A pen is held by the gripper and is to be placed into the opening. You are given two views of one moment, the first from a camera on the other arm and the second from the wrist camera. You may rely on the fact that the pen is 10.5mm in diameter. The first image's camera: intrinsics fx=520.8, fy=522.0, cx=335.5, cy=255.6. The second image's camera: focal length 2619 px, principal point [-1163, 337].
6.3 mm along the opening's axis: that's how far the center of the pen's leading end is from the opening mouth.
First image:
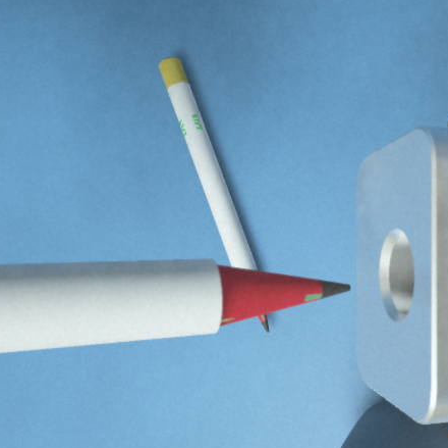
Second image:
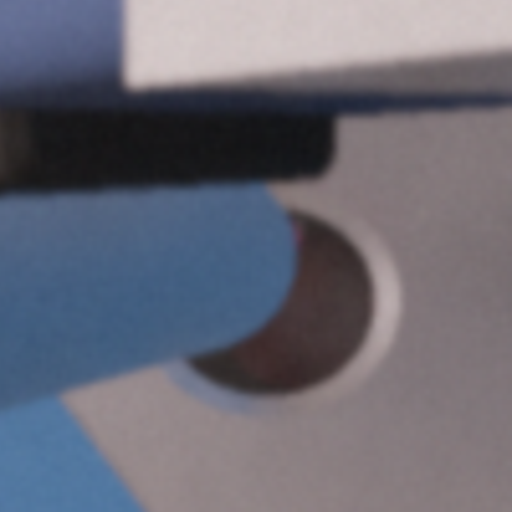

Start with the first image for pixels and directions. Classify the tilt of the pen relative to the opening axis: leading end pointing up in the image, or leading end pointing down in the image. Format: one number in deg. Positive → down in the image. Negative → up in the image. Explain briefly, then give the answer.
Leading end at [349, 287]
30 mm back along its center line: [151, 299]
If it were straight, that would be at [150, 291]
The difference has a component of 7.6 px down in the image
At about 7.21 px/mm, that's 7.6 / 7.21 = 1.1 mm
Its rear end leans asin(1.1 / 30) = 2° that way, so its leading end points up in the image
=> -2

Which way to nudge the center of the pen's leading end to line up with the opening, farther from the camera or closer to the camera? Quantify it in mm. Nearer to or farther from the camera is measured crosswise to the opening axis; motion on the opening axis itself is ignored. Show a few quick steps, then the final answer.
Leading end at [349, 287], opening at [395, 275]
Gap along the axis ≈ 6.3 mm
Pushed straight in, it lands at [386, 287]
Its miss has a component of 9.4 px farther from the camera
Scale that way ≈ 2.3 px/mm
Offset = 9.4 / 2.3 = 4.1 mm
=> 4.1 mm closer

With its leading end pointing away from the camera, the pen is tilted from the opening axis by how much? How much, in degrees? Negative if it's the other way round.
11
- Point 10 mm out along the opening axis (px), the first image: [333, 276]
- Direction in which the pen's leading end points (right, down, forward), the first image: [0.89, -0.03, 0.45]
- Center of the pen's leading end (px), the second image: [295, 232]
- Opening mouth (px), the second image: [264, 301]
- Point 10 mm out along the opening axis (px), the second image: [250, 297]
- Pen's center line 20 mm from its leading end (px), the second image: [197, 252]
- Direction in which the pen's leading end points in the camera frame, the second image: [0.68, -0.08, 0.73]
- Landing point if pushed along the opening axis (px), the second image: [303, 237]
